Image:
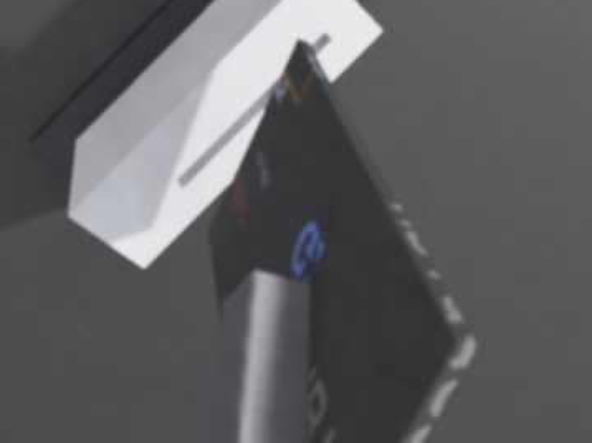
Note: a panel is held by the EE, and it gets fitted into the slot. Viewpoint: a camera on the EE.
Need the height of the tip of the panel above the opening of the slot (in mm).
11.8
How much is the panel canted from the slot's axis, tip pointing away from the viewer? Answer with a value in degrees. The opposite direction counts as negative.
-1
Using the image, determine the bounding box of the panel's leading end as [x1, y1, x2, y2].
[207, 36, 308, 234]
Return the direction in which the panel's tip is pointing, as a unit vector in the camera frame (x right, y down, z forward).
[-0.24, -0.35, 0.91]
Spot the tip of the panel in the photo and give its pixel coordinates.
(256, 138)
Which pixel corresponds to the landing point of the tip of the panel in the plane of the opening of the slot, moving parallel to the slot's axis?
(248, 115)
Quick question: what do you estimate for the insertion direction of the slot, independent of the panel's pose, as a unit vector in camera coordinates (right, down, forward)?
[-0.26, -0.32, 0.91]
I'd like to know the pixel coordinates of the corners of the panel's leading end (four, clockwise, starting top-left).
(297, 36), (308, 41), (218, 234), (207, 231)
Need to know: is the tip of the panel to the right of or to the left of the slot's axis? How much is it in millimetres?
1.3 mm left
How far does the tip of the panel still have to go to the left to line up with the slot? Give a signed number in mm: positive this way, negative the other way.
-1.3
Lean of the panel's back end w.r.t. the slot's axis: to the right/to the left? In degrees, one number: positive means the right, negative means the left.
-2
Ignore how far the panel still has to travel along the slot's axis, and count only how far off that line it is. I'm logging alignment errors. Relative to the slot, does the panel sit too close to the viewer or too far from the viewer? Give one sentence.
It sits too far from the viewer.
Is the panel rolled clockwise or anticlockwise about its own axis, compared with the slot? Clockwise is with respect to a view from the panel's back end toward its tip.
anticlockwise
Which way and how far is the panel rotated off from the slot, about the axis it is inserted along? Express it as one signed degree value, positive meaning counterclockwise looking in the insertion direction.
+22°
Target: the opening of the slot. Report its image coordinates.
(253, 111)
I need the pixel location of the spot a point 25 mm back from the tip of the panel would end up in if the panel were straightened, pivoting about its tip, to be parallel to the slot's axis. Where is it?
(278, 199)
